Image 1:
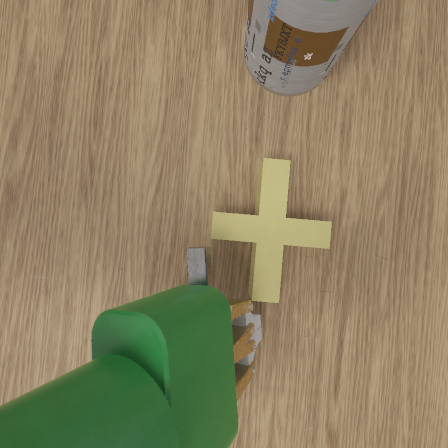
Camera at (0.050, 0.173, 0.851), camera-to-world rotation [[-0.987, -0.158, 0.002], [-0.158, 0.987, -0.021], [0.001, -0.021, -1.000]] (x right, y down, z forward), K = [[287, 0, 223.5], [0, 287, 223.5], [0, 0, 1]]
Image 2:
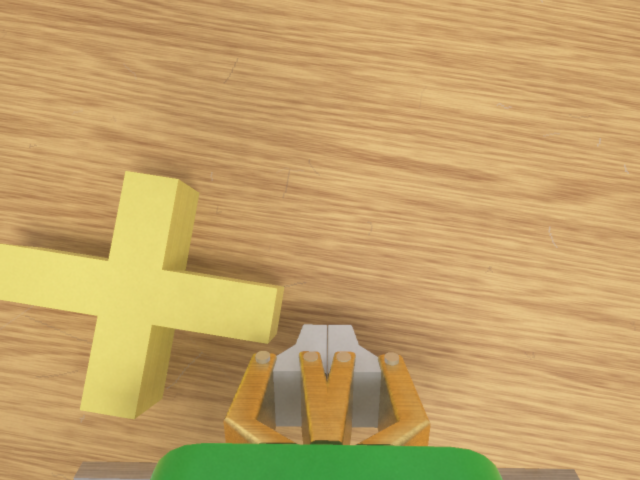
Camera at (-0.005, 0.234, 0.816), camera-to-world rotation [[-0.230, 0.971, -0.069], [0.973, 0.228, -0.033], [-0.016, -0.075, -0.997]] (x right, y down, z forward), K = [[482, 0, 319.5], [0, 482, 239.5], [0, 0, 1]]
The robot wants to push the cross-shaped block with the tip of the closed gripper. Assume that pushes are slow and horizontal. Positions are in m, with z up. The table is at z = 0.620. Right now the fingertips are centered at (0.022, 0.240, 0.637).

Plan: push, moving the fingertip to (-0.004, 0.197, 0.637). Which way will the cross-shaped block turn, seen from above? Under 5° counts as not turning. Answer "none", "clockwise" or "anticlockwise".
anticlockwise

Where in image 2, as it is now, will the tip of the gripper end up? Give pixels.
(232, 255)
